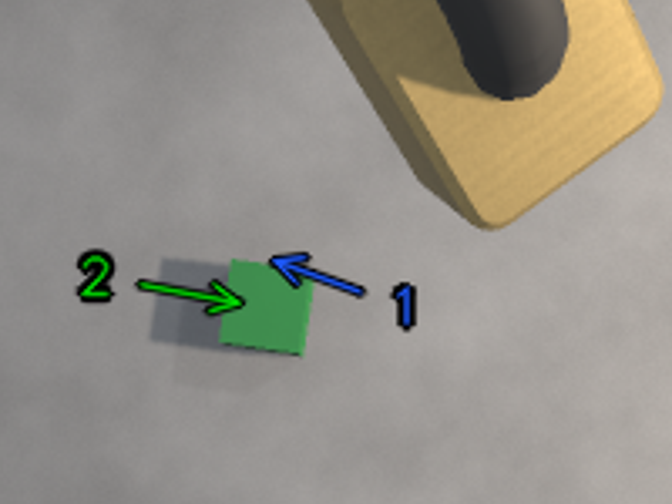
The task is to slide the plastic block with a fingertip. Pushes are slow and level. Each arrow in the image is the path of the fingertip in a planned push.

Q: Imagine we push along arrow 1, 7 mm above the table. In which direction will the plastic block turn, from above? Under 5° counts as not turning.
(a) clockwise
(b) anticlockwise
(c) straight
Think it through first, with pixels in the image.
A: The push goes from (360, 291) to (275, 261).
In the image, it goes mostly left.
The center of mass is at (267, 308).
The push's line passes above the center of mass.
Pushing left, above the center of mass, turns it counterclockwise.
Answer: b
